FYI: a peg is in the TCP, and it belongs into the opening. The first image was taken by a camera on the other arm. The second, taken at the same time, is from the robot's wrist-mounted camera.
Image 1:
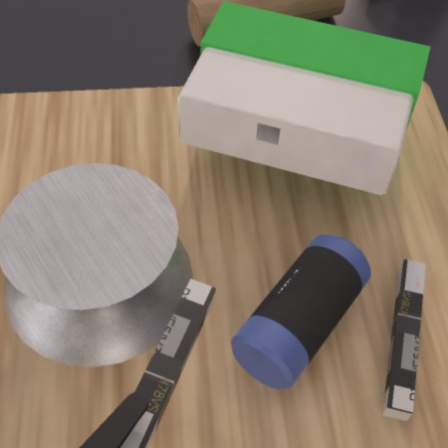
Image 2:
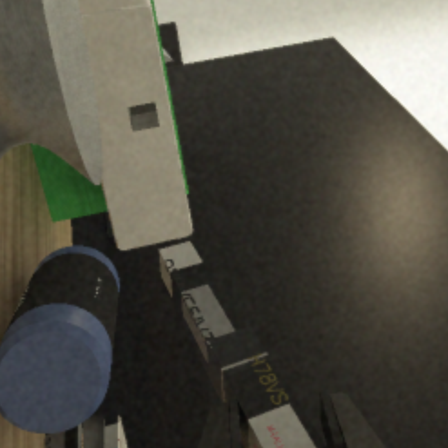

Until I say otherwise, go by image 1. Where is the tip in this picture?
[201, 292]
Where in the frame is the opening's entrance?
[268, 134]
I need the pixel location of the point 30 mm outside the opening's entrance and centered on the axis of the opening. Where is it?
[247, 184]
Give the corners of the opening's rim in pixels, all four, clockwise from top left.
[257, 122], [280, 128], [278, 145], [256, 139]
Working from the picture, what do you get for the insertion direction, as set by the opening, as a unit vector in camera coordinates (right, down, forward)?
[0.33, -0.77, 0.55]
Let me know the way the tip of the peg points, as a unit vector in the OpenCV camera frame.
[0.31, -0.63, 0.71]
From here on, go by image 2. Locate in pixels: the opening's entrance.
[143, 117]
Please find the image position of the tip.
[179, 260]
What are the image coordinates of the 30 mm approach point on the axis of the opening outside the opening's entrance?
[148, 155]
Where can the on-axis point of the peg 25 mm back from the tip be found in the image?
[214, 324]
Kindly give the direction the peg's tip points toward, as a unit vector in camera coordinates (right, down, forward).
[-0.41, -0.33, 0.85]
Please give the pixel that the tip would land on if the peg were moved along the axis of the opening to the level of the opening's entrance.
[155, 115]
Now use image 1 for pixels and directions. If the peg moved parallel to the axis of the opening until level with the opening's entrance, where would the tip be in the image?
[269, 127]
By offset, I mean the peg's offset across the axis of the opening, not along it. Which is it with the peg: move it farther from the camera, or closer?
Move it farther from the camera, 4.1 mm.
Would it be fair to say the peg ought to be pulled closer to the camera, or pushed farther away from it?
pushed
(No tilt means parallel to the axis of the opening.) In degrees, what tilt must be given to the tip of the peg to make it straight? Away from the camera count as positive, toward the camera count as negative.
-12°
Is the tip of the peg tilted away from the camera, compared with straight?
Yes
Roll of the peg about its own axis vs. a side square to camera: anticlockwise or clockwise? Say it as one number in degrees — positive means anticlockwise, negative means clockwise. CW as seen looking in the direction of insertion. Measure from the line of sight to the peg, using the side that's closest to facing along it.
7
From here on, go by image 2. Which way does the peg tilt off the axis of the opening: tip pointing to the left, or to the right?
left
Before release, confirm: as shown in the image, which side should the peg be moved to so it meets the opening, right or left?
Left
